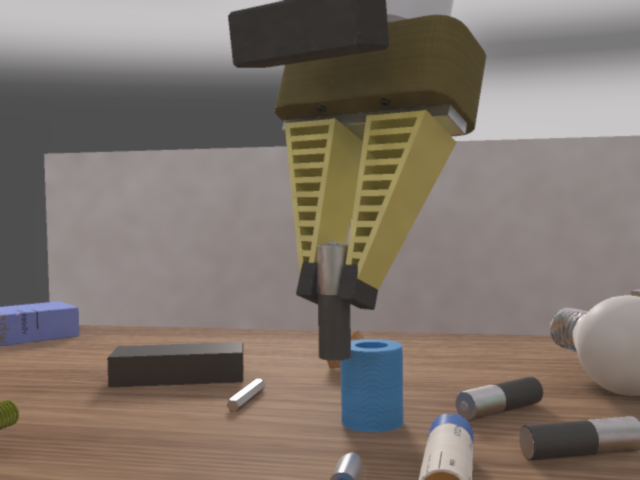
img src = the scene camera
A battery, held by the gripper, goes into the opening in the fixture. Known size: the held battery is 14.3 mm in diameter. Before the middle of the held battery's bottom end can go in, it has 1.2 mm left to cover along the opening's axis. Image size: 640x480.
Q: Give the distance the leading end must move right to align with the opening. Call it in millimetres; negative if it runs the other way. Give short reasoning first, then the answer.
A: Leading end at (334, 357), opening at (371, 345)
Gap along the axis ≈ 1.2 mm
Pushed straight in, it lands at (334, 360)
Its miss has a component of 36.7 px left
Scale that way ≈ 2.16 px/mm
Offset = 36.7 / 2.16 = 17.0 mm
So: 17.0
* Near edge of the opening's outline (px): (371, 348)
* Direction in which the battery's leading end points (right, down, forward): [0.02, 1.00, 0.06]
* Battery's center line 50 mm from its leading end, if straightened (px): (333, 244)
